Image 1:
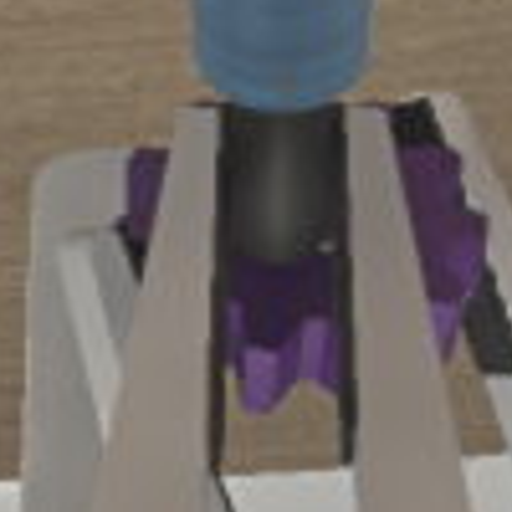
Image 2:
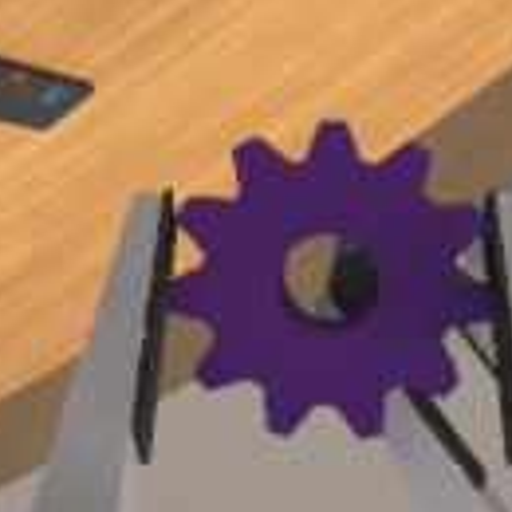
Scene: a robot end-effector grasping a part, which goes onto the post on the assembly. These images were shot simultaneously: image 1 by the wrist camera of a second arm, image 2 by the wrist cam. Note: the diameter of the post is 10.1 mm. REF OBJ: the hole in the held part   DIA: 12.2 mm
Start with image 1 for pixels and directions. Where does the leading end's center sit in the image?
(303, 209)

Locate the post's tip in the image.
(281, 226)

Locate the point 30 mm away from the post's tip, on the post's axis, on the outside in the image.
(281, 382)

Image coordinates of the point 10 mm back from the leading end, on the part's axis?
(295, 269)

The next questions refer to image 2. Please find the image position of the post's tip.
(366, 285)

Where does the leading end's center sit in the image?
(332, 272)

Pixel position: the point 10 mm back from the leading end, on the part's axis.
(328, 283)

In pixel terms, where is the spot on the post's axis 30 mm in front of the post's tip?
(336, 326)

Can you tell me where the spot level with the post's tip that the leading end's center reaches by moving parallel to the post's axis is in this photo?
(334, 270)

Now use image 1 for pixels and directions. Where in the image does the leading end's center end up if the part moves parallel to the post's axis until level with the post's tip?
(303, 198)

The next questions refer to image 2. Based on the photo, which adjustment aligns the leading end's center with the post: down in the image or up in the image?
Down

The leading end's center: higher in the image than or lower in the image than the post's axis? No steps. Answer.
Higher

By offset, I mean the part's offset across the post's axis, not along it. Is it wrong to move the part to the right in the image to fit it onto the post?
No

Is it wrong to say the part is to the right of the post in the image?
Yes

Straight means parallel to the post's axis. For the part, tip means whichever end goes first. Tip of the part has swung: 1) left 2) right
1
